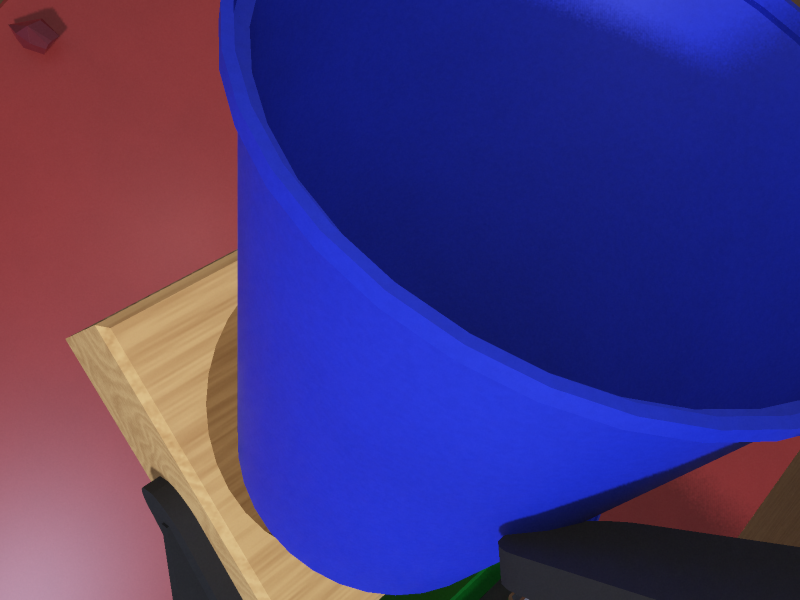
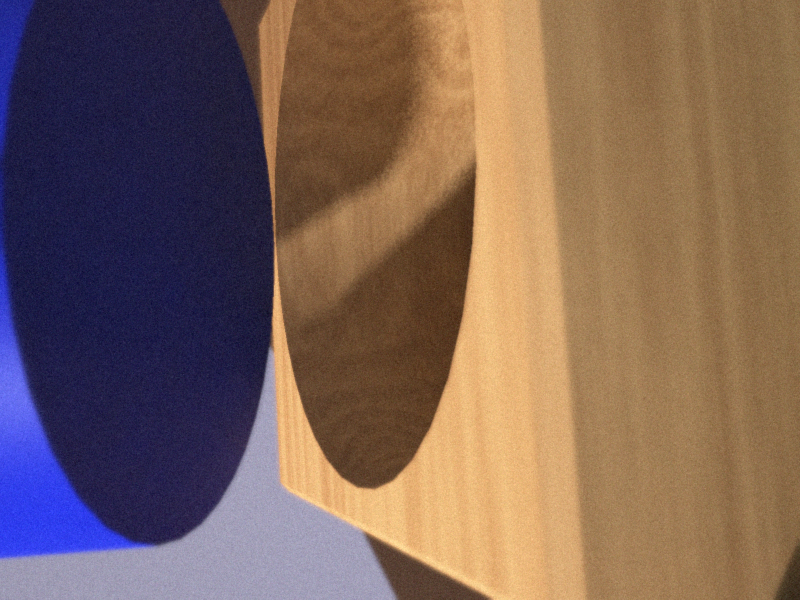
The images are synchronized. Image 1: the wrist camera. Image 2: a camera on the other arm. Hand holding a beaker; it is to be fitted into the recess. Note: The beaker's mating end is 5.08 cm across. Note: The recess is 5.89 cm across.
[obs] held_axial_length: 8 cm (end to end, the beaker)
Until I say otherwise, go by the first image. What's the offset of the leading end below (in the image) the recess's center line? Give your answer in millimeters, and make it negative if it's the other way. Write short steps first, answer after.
Leading end at [388, 441], recess at [357, 398]
Gap along the axis ≈ 15.7 mm
Pushed straight in, it lands at [346, 437]
Its miss has a component of 39.6 px toward the bottom of the picture
Scale that way ≈ 5.33 px/mm
Offset = 39.6 / 5.33 = 7.4 mm
=> 7.4

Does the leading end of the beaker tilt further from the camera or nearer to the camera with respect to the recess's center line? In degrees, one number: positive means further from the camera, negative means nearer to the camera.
15

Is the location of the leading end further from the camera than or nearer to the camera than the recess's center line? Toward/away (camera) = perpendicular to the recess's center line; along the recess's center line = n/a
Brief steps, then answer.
The first image: leading end at [388, 441], recess at [357, 398]
The second image: leading end at [188, 239], recess at [340, 191]
Let g be the gap along the axis, d the offset away from the first image's camera, and s the offset downward in the first image
s ≈ 7.4 mm
In the first image it looks 5.2 mm out along the axis: 0.47 g + 0.88 d - 0.05 s = 5.2
In the second image it looks 13.1 mm out along the axis: 0.95 g - 0.11 d - 0.28 s = 13.1
Solving: g = 15.7 mm, d = -2.1 mm
=> Nearer

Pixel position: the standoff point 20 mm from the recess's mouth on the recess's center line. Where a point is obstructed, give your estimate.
[412, 397]

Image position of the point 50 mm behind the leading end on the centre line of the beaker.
[493, 270]

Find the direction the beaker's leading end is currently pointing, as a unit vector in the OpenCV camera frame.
[-0.27, 0.55, 0.79]

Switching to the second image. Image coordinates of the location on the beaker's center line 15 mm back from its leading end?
[28, 243]

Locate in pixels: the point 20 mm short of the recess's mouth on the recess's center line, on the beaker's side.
[131, 185]

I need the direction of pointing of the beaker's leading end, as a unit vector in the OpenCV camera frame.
[0.99, -0.01, -0.13]

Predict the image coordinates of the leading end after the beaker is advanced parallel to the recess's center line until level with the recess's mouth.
[359, 240]

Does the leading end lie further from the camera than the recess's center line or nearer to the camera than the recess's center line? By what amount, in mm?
Nearer, 6.1 mm

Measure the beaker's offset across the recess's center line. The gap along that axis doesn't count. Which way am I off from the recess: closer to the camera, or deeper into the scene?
Closer to the camera.
